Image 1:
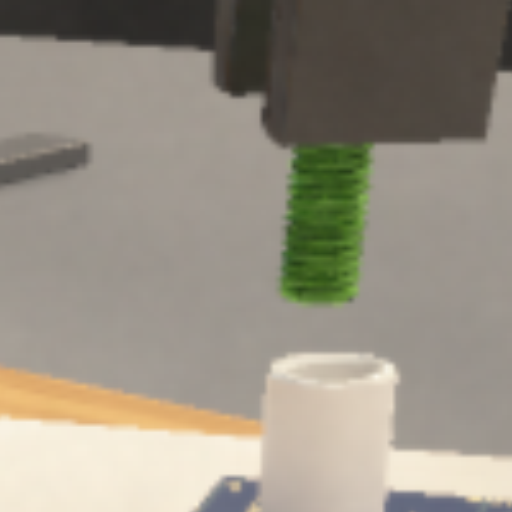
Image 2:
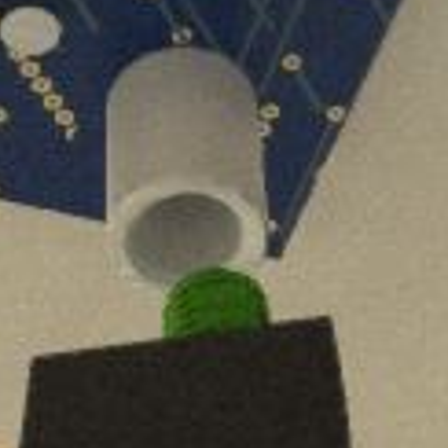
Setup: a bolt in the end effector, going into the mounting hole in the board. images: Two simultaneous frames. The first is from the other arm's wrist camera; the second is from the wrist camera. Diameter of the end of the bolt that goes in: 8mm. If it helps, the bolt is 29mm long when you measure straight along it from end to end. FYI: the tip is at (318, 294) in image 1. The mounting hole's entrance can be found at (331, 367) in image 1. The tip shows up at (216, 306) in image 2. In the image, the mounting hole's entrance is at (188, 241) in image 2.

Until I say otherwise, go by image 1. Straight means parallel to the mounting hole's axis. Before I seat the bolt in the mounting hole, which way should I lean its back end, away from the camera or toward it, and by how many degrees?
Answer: Away from the camera, by 4 degrees.

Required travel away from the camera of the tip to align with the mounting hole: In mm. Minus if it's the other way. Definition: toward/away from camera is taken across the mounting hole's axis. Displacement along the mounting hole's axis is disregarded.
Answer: 0.5

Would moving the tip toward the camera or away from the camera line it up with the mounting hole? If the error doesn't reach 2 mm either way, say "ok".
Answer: ok
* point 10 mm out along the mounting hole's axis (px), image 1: (339, 268)
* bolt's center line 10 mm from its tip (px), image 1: (327, 193)
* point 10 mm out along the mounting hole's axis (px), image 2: (192, 334)
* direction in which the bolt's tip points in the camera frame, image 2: [-0.03, -0.49, 0.87]
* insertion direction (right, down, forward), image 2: [-0.05, -0.56, 0.83]
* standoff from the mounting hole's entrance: 7.5 mm
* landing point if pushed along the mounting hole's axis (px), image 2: (212, 237)
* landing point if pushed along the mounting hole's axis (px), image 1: (312, 368)
